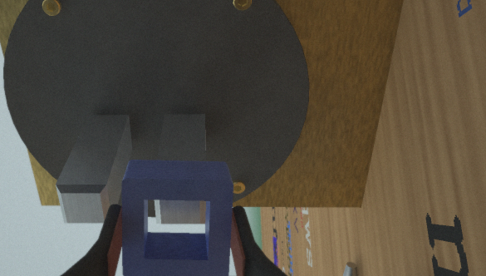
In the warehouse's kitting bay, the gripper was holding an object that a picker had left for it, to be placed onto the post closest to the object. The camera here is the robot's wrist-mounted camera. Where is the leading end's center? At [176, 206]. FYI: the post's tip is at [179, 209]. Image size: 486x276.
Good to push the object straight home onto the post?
No. Tilt the object's back end 15.4 degrees away from the camera, pivoting on its leading end. Twist it 3.3 degrees counterclockwise, as seen from its back end. Shift the object 1.0 mm right and 6.8 mm away from the camera. Then push it straight on.

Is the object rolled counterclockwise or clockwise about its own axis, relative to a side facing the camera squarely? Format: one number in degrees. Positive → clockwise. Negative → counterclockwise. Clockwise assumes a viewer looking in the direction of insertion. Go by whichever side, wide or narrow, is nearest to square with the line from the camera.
+0.5

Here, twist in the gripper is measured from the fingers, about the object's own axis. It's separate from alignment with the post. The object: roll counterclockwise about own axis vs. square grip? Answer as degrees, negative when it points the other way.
-0.5
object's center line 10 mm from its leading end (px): [176, 223]
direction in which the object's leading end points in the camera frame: [0.00, -0.20, 0.98]
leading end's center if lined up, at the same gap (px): [178, 223]
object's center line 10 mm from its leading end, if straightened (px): [174, 231]
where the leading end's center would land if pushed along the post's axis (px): [178, 192]
